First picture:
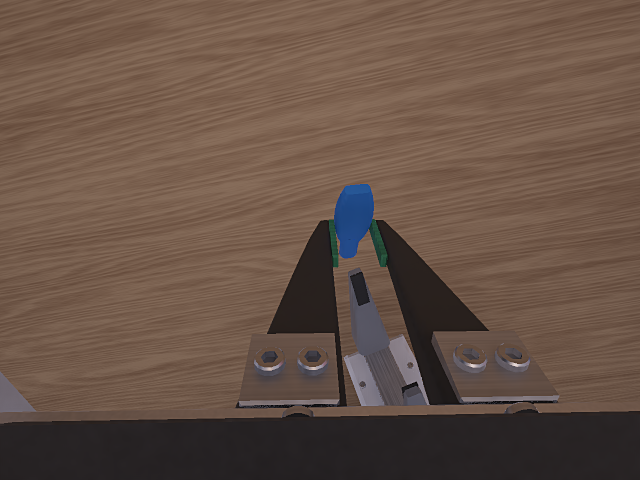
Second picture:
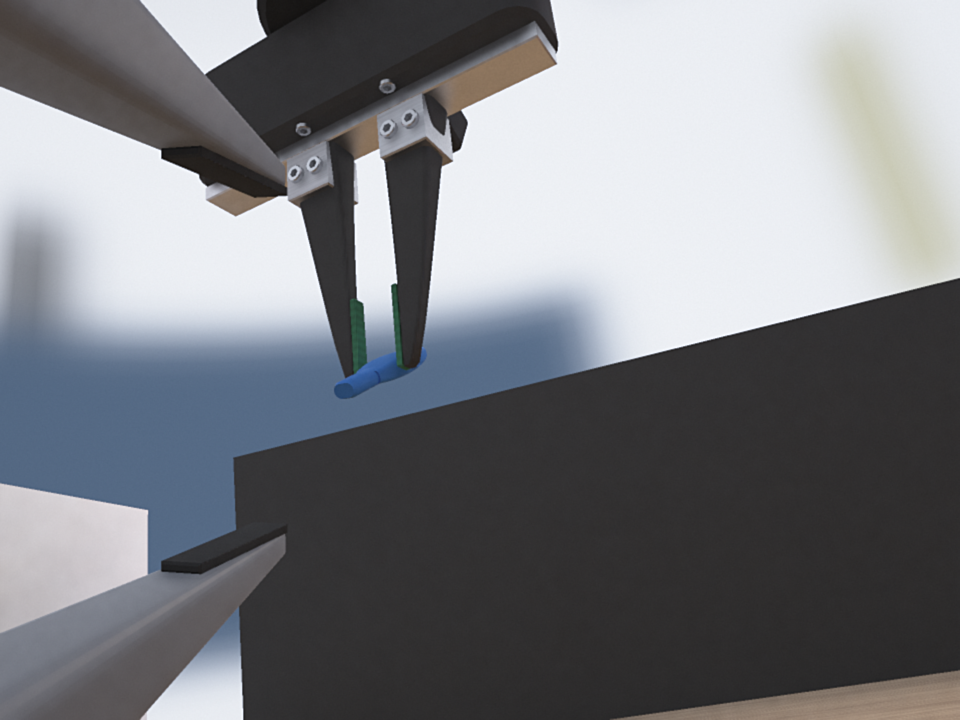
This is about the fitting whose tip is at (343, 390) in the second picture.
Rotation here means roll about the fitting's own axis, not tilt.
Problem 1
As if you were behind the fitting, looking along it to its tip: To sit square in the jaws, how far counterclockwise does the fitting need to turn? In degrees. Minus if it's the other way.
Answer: -7
